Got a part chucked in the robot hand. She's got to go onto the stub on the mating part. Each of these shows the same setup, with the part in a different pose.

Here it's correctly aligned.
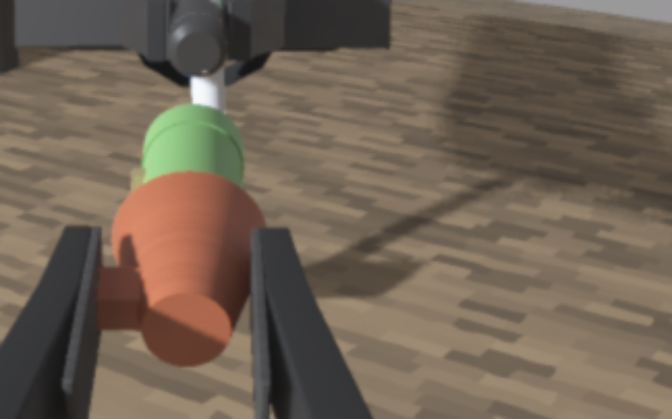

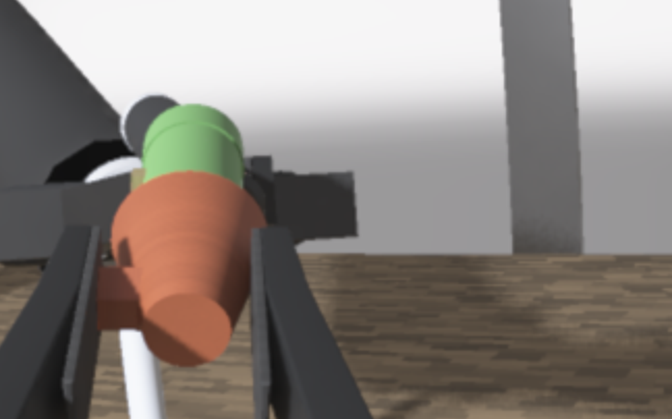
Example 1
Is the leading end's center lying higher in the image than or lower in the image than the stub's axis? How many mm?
14 mm higher
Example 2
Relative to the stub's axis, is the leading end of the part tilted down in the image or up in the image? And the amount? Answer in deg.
15° up

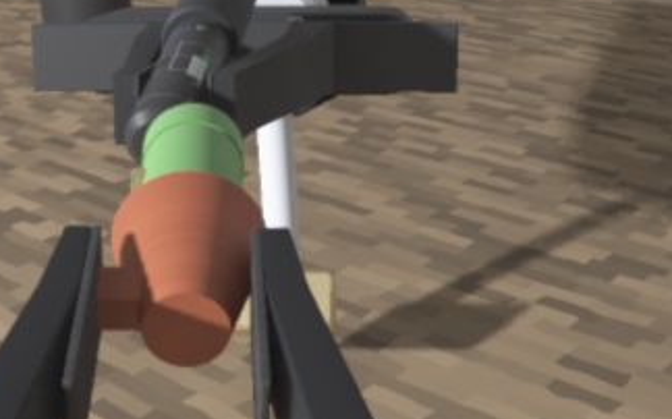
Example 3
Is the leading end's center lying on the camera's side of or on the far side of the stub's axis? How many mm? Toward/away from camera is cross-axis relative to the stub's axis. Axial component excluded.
3 mm to the camera's side
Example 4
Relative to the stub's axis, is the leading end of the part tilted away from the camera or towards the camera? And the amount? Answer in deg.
5° away

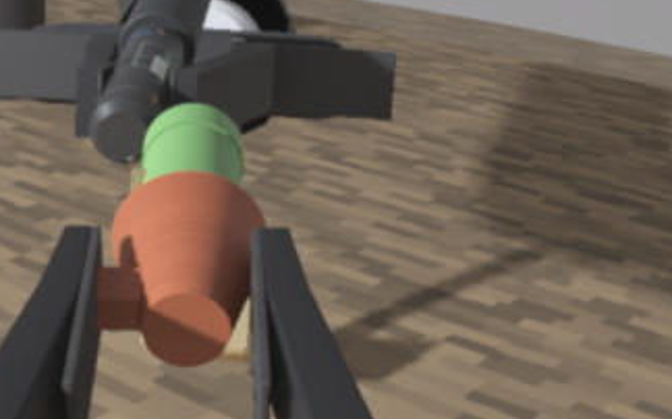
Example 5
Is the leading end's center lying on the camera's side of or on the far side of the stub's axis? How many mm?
5 mm to the camera's side
